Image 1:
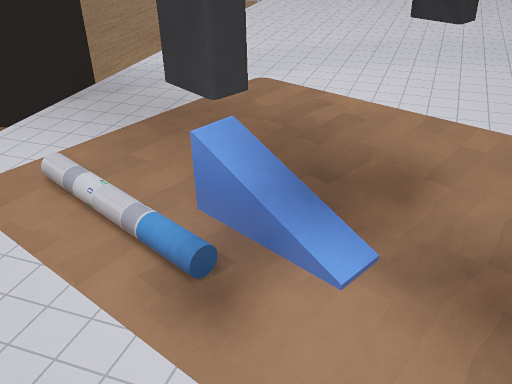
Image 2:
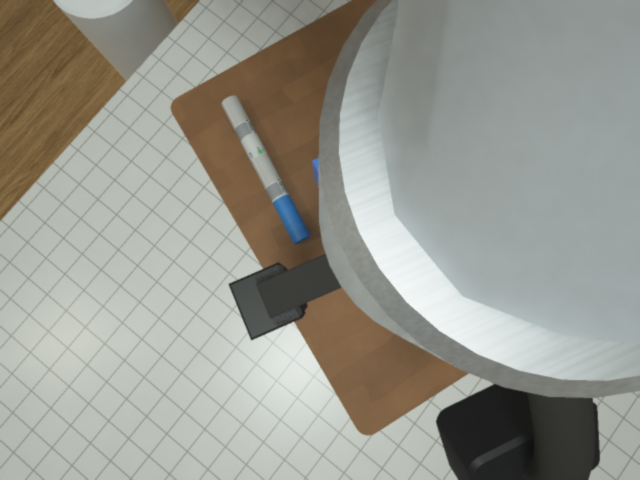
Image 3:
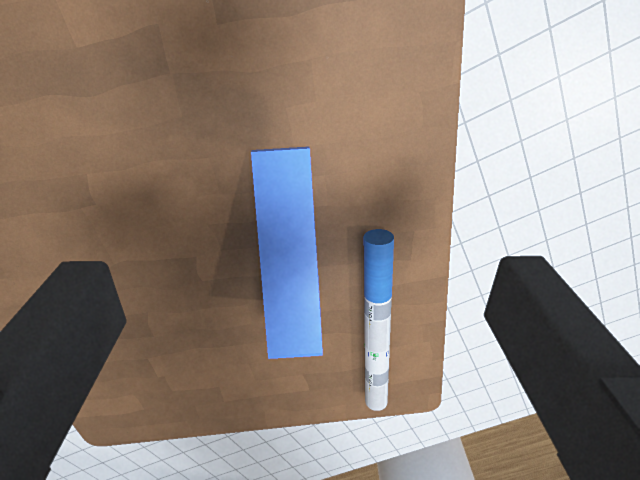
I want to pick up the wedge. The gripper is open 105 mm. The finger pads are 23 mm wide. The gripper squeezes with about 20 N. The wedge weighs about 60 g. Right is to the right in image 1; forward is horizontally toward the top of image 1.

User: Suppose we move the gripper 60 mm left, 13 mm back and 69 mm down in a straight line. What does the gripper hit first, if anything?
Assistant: Nothing
